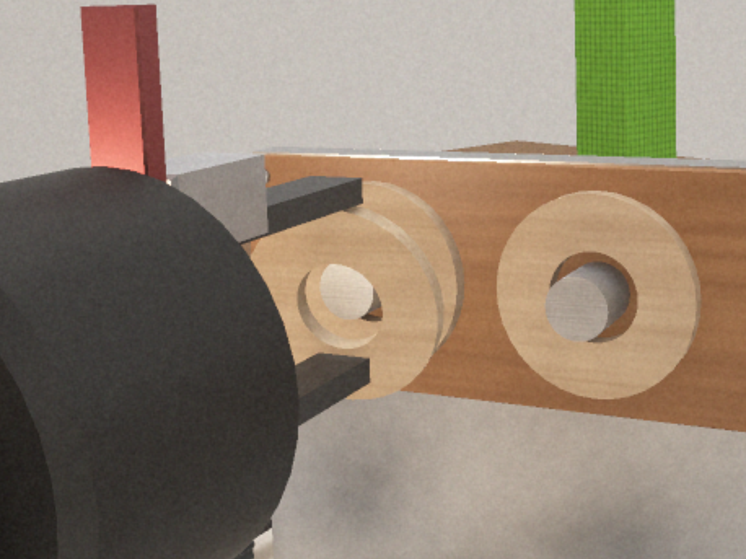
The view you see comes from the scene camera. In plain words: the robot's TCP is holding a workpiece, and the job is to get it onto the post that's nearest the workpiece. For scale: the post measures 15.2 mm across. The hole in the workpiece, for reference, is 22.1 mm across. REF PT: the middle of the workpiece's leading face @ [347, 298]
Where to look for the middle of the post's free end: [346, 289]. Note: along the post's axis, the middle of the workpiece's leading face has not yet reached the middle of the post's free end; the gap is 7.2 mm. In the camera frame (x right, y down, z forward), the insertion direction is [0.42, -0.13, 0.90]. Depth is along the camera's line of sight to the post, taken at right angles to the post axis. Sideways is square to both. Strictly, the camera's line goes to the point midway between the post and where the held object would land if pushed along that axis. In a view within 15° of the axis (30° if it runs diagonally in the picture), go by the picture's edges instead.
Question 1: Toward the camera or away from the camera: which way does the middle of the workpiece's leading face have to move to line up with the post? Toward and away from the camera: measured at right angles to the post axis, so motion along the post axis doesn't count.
away

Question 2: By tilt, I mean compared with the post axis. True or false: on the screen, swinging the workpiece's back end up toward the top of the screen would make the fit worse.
False

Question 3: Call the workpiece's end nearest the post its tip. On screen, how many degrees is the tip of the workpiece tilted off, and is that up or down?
12°, up

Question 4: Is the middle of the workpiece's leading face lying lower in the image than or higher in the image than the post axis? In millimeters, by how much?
lower, 1.9 mm
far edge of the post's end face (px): [323, 300]
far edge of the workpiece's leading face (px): [270, 333]
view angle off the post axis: 33°
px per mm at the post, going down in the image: 4.0
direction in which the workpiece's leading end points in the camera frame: [0.31, -0.32, 0.90]
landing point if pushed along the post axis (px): [362, 291]
